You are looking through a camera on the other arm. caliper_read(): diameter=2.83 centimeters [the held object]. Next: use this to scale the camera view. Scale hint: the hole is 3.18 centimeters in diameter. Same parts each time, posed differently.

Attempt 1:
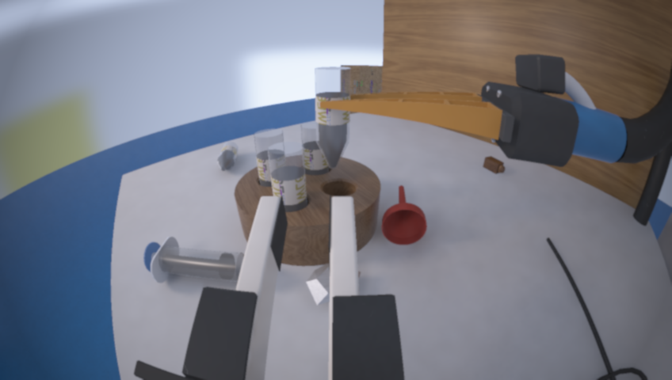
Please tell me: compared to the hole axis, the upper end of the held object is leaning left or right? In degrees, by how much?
0°
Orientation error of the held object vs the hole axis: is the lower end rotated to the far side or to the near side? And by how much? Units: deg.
3° to the far side
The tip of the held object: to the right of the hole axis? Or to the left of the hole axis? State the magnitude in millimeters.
6 mm left
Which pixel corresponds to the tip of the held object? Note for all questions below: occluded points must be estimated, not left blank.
[332, 166]
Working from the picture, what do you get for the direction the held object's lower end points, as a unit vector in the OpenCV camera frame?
[0.00, 0.84, 0.54]
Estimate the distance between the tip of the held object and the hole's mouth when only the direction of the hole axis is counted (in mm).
20

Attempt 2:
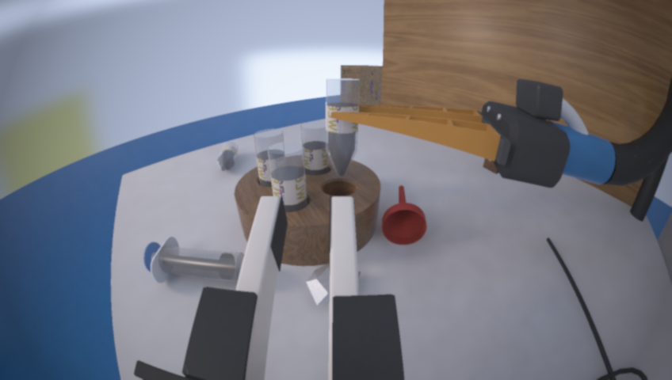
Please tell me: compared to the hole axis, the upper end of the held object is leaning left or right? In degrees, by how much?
0°
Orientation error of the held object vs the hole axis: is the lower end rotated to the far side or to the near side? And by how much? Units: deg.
2° to the near side
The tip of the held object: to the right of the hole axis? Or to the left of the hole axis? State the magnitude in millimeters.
2 mm right
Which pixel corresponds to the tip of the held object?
[341, 175]
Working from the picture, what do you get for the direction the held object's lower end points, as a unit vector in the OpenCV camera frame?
[-0.01, 0.89, 0.46]
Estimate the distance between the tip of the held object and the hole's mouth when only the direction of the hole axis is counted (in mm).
10

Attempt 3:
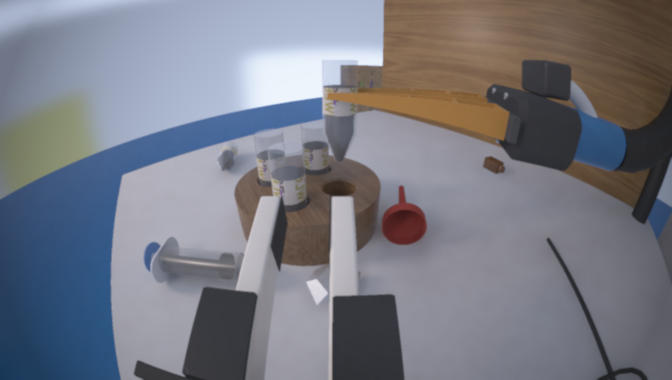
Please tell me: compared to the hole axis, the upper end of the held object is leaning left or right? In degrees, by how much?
0°
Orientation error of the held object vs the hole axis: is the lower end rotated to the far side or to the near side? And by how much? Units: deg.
0°
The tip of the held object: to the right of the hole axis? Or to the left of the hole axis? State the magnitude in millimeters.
0 mm
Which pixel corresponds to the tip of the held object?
[339, 161]
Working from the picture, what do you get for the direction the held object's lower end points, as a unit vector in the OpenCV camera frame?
[0.00, 0.87, 0.49]
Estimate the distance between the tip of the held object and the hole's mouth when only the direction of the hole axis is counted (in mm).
26

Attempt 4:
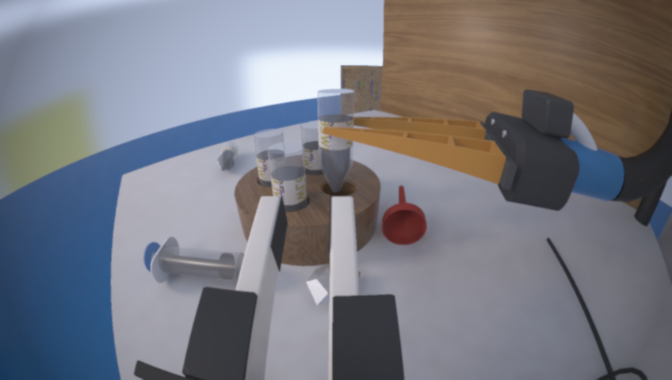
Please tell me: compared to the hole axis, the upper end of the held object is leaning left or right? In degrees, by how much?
0°
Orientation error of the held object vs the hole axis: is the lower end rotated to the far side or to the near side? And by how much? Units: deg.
1° to the far side
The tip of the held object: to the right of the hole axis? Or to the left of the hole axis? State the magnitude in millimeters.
3 mm left
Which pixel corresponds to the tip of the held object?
[336, 190]
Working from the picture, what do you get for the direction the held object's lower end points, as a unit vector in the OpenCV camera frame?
[0.00, 0.86, 0.50]
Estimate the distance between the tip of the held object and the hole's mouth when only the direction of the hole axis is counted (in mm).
2

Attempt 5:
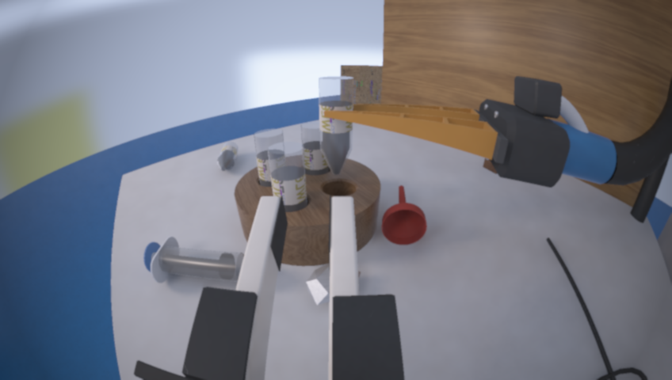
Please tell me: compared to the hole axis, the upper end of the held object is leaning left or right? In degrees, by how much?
0°
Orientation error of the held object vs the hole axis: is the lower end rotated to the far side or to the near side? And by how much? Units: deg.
1° to the far side
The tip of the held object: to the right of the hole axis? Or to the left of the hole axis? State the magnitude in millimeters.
3 mm left
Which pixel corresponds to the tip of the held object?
[336, 173]
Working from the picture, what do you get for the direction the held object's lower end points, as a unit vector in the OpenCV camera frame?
[0.01, 0.86, 0.51]
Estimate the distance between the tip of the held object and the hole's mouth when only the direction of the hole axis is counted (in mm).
11

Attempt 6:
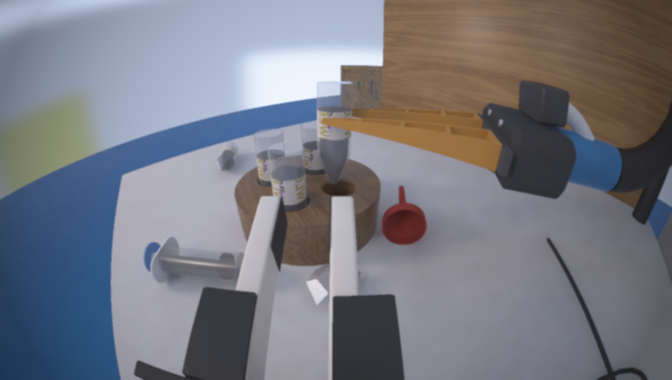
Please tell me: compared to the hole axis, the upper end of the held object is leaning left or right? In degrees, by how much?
1° right
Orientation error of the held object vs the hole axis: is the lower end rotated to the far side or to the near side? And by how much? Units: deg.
1° to the near side
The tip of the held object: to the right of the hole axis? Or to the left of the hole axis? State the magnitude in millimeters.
5 mm left
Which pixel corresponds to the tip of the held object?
[333, 182]
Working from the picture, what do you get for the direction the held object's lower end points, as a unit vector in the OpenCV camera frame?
[-0.01, 0.88, 0.47]
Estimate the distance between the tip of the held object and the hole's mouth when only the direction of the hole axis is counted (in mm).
8

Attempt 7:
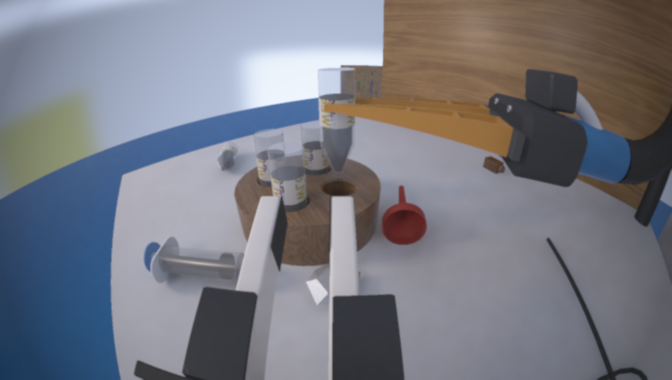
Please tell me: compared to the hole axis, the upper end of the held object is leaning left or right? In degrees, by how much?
1° left
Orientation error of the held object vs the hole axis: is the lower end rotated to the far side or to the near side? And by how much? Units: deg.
3° to the far side
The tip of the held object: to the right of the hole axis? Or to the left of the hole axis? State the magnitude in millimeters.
1 mm left
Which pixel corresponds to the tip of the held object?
[338, 171]
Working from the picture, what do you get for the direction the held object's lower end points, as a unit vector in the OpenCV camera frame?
[0.02, 0.84, 0.54]
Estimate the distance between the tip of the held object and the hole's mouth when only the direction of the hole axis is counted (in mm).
19

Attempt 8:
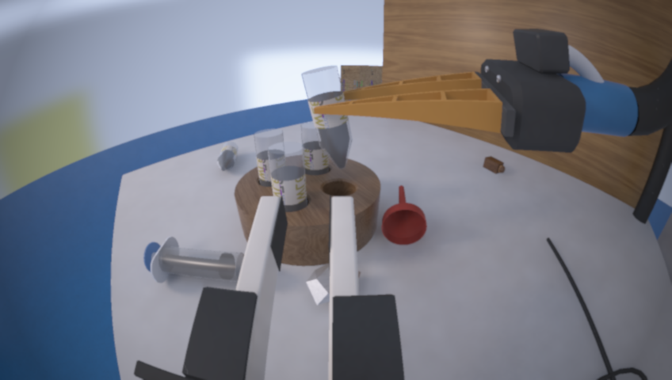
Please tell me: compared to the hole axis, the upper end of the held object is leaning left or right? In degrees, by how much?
12° left
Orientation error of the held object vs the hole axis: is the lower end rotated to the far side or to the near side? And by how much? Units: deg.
6° to the far side
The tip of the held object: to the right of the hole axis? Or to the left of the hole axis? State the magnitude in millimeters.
2 mm right
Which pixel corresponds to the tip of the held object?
[341, 167]
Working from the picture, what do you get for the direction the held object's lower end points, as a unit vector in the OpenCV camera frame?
[0.20, 0.80, 0.56]
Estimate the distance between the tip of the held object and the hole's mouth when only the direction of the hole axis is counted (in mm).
21
